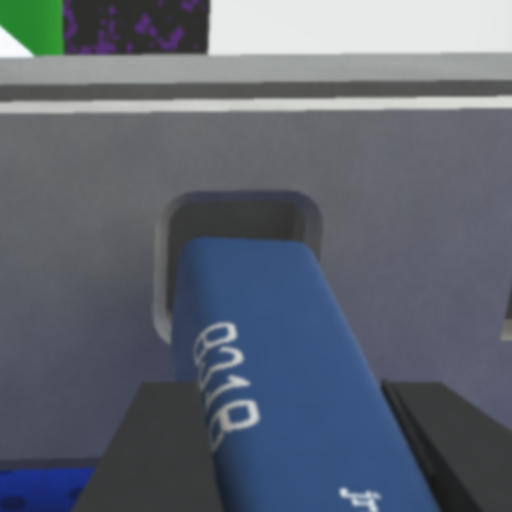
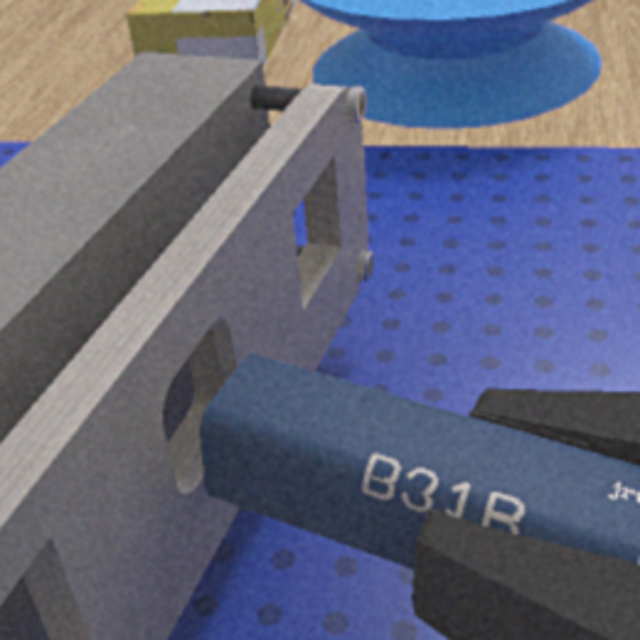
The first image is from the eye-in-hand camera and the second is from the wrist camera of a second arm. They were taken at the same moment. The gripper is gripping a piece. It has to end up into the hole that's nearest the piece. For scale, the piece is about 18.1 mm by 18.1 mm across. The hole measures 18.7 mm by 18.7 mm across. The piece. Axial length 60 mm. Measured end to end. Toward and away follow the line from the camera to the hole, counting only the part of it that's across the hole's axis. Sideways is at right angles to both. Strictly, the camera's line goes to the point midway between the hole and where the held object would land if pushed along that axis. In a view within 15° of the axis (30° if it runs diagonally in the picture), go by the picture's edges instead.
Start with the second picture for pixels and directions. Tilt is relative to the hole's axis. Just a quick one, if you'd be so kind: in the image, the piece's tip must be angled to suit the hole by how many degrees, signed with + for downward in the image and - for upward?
+5°

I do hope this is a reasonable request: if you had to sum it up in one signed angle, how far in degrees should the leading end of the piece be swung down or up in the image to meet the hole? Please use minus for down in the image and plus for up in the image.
-5°

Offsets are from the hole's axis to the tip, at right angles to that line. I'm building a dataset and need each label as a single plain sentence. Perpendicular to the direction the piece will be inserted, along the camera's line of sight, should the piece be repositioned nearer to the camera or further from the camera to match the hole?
It should be repositioned nearer to the camera.

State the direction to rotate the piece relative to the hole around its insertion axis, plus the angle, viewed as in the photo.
counterclockwise, 3°

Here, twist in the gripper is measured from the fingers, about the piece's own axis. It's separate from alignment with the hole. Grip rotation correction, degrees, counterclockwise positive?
+3°

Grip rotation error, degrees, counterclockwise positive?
-3°

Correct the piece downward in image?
No

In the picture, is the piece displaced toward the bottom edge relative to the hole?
Yes
